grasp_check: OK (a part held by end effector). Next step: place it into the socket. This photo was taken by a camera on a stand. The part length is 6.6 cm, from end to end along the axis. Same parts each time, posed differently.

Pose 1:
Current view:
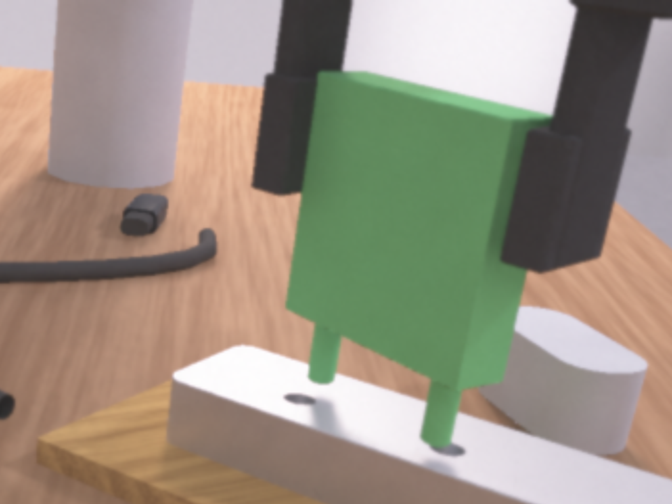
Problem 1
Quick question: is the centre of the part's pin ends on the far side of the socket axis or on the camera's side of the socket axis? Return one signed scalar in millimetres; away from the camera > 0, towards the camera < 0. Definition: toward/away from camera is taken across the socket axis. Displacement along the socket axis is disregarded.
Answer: 0.4
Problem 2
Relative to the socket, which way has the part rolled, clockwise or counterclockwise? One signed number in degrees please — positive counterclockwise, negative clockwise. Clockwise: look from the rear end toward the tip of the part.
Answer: -20
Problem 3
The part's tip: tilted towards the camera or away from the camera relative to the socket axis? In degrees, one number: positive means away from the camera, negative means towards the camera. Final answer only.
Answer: 0
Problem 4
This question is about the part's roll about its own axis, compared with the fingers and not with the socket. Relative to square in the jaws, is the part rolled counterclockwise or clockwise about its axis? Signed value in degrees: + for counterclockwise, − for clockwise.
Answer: -9
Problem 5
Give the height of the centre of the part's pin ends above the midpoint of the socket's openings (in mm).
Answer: 3.0

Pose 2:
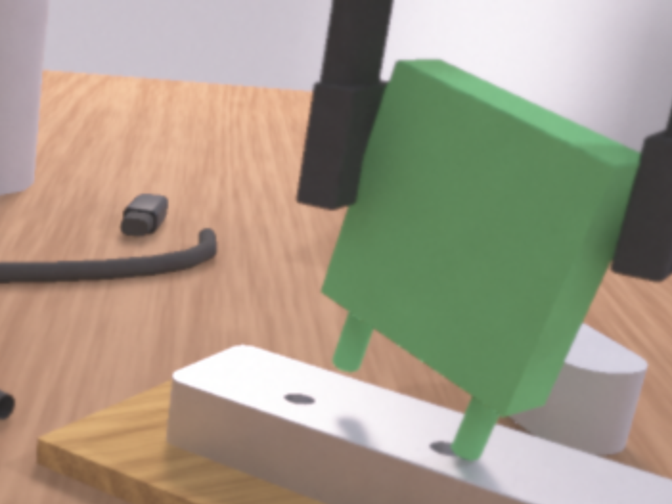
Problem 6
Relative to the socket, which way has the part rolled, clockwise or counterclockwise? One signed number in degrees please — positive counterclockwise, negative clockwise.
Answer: -15
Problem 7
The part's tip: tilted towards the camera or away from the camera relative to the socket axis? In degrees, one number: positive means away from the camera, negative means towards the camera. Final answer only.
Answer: 7
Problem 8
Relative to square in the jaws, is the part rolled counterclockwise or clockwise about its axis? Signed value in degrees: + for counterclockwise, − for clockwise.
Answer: -18
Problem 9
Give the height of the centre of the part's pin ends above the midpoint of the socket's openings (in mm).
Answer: 4.4

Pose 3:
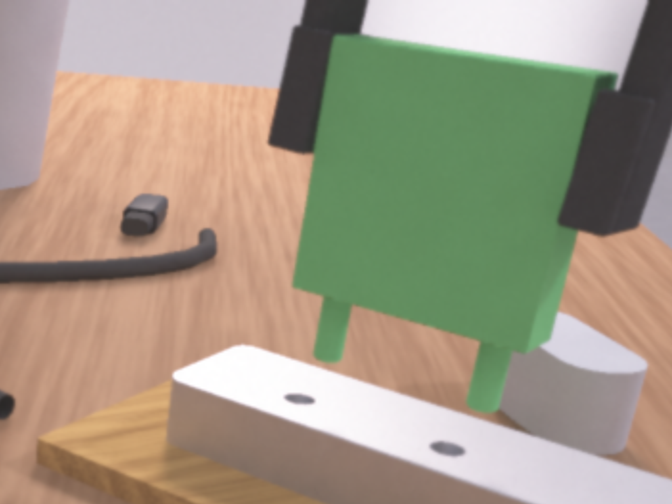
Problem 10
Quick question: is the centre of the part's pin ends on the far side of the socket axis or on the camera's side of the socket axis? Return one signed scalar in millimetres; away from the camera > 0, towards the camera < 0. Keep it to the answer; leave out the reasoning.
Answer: -2.0
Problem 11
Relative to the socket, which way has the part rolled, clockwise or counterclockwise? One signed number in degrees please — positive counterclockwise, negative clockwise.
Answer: 0
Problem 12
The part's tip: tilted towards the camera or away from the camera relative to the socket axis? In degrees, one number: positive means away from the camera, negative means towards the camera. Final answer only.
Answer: -2
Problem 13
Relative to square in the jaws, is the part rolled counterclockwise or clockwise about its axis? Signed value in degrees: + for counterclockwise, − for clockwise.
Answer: 0
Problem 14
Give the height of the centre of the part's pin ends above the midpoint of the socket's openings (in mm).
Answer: 10.8

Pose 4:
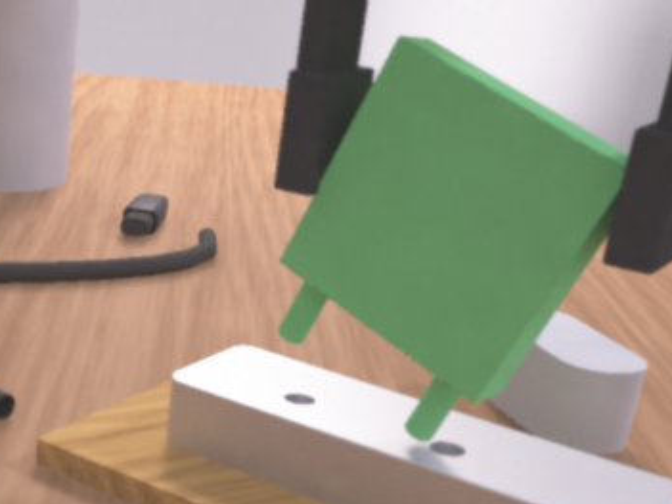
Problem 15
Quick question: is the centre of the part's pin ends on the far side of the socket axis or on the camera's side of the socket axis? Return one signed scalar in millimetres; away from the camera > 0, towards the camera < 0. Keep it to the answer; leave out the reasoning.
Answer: 0.5
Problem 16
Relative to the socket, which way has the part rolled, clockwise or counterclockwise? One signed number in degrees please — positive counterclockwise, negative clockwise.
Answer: -2
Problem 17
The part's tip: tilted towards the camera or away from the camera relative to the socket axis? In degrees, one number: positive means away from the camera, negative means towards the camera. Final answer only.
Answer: 4
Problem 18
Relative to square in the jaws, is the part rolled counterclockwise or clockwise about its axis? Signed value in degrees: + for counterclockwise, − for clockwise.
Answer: -1
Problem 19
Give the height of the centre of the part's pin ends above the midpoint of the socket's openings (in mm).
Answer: 7.8

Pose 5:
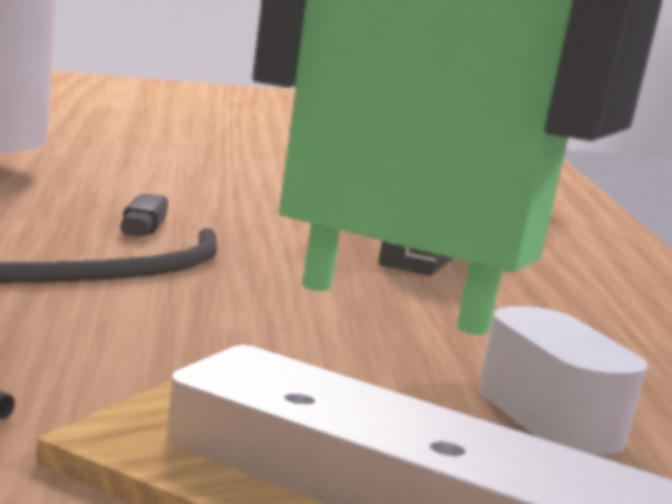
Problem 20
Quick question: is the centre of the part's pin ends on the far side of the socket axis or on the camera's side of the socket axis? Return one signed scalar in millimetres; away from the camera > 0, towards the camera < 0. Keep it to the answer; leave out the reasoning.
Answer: 0.0
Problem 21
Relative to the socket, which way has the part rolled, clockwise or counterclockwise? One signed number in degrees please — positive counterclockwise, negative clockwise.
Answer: 0
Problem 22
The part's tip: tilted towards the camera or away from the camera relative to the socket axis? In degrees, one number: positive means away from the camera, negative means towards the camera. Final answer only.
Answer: 0
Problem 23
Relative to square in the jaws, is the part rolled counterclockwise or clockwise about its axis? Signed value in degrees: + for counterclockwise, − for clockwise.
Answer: 0
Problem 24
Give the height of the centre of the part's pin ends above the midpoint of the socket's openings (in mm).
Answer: 25.7

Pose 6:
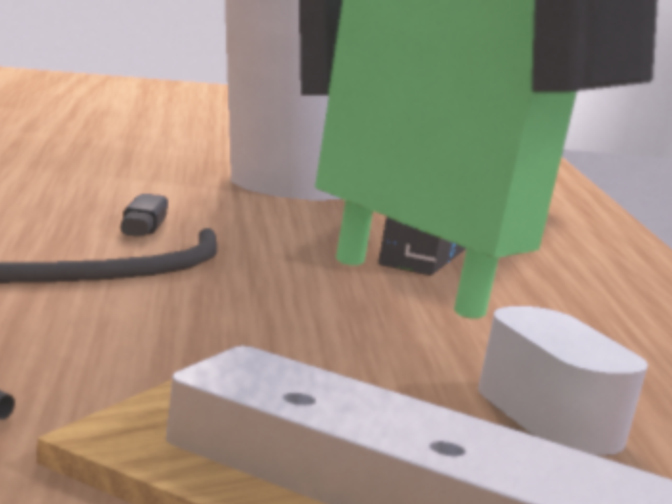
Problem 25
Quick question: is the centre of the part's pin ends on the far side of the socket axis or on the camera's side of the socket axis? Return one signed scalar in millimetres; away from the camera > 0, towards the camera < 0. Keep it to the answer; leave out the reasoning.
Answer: 12.0
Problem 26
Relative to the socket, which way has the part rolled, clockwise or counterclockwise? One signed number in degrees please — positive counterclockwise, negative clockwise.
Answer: -19
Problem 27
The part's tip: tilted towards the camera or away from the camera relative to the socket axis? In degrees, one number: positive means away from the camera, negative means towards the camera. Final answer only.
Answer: 2
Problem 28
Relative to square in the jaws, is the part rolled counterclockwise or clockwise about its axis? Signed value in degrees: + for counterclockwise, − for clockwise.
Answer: 4
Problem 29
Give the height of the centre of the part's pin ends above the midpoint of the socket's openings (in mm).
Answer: 27.3

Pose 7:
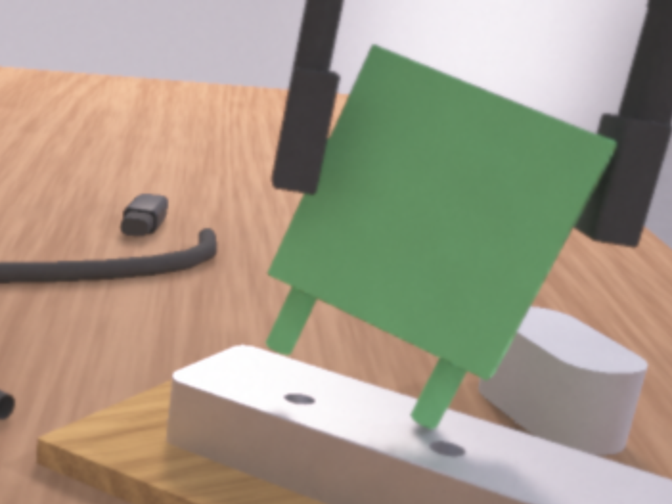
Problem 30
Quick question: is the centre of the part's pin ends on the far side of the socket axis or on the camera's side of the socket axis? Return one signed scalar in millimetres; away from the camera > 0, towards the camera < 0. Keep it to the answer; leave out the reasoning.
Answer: 6.1
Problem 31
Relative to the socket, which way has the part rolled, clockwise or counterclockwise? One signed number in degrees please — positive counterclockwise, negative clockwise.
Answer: 12
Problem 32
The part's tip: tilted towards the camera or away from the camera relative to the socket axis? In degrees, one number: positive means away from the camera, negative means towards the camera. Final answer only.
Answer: -9
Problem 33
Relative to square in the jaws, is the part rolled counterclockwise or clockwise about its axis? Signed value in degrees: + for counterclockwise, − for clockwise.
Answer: -17
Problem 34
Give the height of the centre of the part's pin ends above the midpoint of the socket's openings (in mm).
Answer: 5.2

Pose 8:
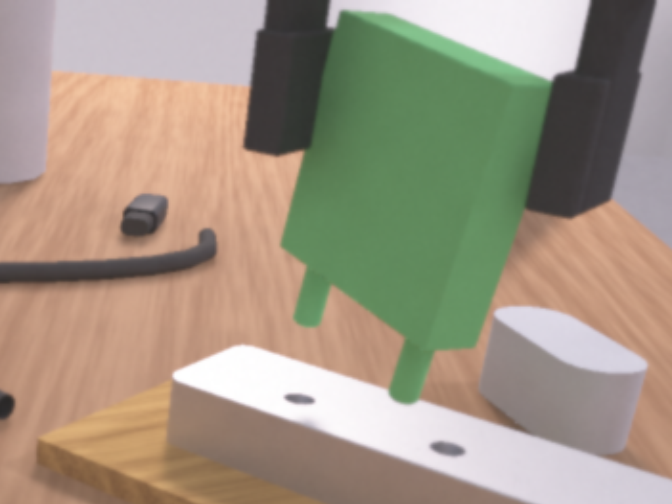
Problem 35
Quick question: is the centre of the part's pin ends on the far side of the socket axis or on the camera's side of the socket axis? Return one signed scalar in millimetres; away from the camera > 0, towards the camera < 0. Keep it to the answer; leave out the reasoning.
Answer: 3.4
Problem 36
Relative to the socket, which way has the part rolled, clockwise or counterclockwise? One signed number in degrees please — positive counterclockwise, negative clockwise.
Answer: -25
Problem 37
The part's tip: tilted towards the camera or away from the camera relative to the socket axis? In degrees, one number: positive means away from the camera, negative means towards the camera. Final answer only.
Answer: 4
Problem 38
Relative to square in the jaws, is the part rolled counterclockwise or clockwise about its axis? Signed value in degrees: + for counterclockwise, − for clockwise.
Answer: -25
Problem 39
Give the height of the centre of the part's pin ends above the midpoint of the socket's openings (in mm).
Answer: 12.4
